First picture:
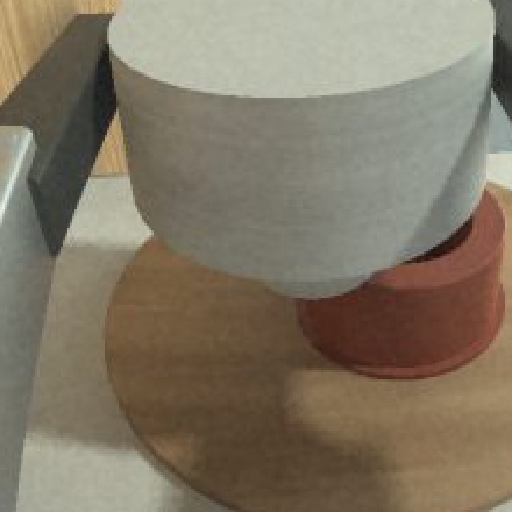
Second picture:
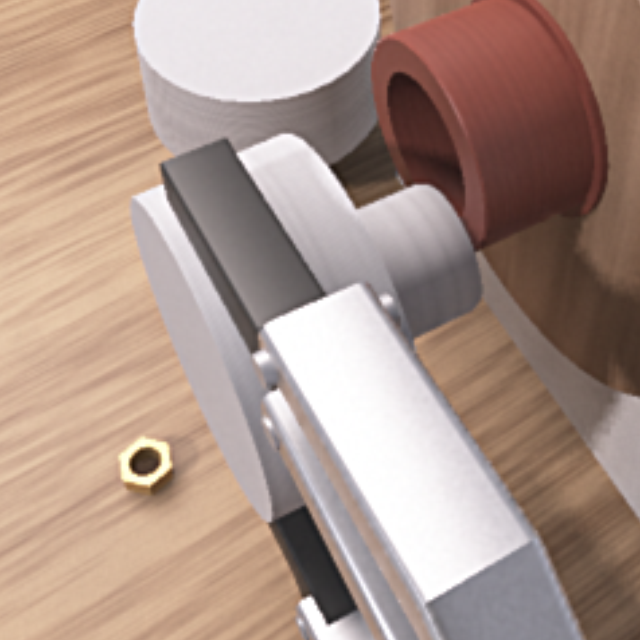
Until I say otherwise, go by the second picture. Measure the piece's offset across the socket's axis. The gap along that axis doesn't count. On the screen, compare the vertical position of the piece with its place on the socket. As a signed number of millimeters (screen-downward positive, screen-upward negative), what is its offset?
+17.4 mm

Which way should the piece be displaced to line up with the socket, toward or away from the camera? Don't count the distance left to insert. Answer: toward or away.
toward

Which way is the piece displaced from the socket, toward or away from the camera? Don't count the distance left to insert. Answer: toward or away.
away

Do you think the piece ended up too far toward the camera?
No
